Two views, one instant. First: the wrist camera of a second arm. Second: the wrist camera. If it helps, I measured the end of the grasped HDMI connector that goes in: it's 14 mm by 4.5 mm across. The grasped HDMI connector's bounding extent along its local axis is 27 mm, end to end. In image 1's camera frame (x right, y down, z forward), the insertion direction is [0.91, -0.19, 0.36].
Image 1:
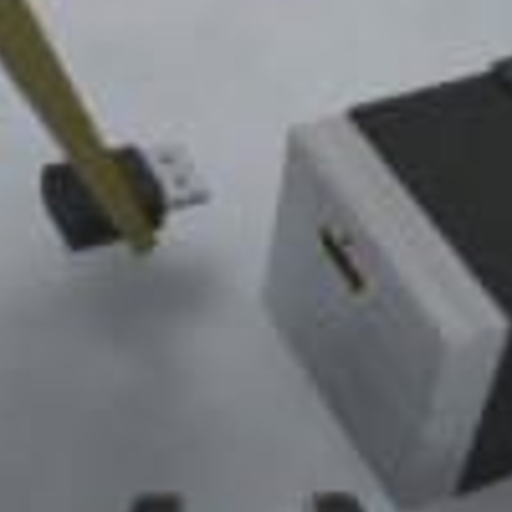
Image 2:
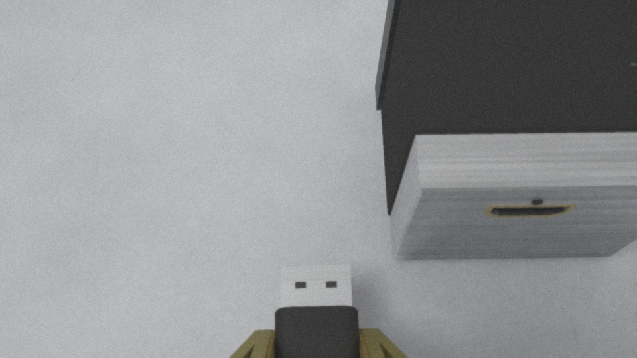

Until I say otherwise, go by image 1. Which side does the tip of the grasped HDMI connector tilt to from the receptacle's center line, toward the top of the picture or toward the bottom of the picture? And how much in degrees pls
0°

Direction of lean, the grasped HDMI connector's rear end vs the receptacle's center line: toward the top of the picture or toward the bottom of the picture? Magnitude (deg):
0°

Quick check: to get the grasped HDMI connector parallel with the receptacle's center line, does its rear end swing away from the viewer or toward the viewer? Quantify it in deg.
0°

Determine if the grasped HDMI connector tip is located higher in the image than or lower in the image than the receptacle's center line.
higher

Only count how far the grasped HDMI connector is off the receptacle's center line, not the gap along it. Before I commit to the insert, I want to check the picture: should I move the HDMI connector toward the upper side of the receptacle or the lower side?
Move it toward the lower side in the picture.

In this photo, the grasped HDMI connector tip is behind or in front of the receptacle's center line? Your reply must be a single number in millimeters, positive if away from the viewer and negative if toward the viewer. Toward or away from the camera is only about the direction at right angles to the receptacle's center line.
36.8
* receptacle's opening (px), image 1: x=342, y=262
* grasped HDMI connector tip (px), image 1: x=193, y=174
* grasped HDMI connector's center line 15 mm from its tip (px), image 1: x=118, y=194
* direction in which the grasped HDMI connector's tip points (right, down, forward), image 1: [0.91, -0.20, 0.37]
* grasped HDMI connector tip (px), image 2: x=315, y=266
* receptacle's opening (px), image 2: x=528, y=211
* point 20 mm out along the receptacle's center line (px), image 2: x=545, y=317
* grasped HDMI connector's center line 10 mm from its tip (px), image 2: x=316, y=316
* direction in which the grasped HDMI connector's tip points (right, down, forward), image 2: [-0.02, -0.92, 0.40]
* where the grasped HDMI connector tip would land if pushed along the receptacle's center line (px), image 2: x=315, y=236
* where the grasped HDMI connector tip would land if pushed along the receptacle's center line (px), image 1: x=225, y=166
